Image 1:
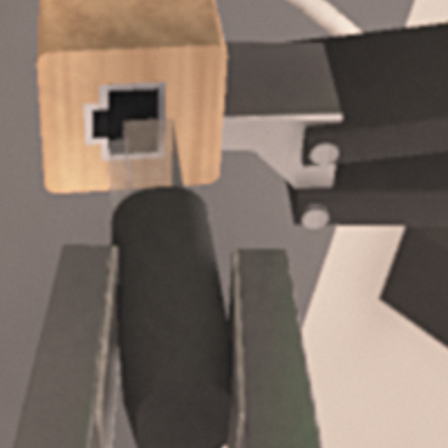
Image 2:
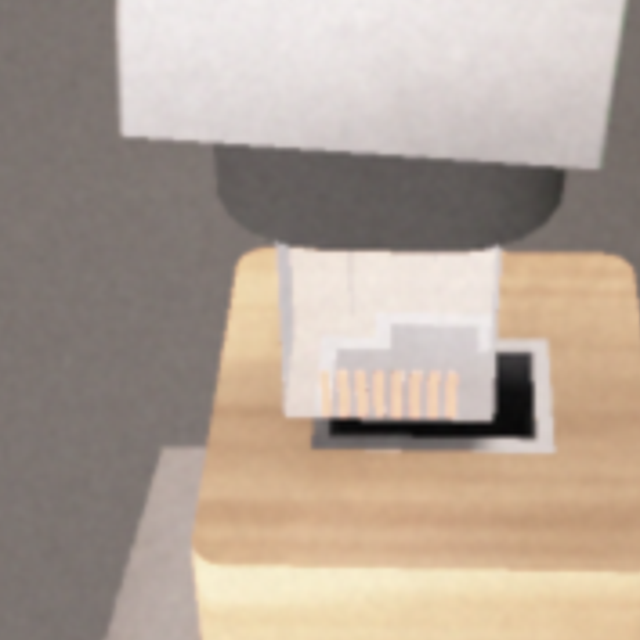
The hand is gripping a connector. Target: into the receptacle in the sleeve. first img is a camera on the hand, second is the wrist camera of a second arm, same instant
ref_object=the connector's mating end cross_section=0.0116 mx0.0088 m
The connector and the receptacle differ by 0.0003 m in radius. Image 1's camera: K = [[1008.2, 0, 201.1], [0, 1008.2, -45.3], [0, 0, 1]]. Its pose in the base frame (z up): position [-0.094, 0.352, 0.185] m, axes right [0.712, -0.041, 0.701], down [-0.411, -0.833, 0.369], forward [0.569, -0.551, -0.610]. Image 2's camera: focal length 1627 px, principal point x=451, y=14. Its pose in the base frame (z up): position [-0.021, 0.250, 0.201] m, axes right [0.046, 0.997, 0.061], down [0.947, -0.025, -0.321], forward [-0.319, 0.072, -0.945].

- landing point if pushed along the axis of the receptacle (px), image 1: x=146, y=134
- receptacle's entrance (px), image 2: x=433, y=393
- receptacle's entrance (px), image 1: x=133, y=122
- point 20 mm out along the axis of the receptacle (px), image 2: x=438, y=128
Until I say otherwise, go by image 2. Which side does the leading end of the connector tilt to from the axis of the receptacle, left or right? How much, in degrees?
0.2 degrees left
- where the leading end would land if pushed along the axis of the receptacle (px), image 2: x=390, y=416
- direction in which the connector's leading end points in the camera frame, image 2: [-0.02, 0.82, 0.57]
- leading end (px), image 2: x=390, y=377
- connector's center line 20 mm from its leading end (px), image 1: x=163, y=265
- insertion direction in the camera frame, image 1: [-0.12, -0.54, 0.83]
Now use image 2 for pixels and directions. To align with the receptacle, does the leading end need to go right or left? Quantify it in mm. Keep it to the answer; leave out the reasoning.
3 mm right
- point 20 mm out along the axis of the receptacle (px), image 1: x=143, y=232
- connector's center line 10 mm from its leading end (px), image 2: x=390, y=249
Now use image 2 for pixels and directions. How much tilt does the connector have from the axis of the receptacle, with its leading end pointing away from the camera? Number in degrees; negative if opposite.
1.0
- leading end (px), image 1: x=148, y=150
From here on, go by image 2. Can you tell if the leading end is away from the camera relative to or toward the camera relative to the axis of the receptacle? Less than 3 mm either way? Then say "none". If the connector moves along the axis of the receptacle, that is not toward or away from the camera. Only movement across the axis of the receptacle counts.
none
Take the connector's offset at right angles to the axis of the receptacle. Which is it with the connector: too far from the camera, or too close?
Too close to the camera, 2 mm.
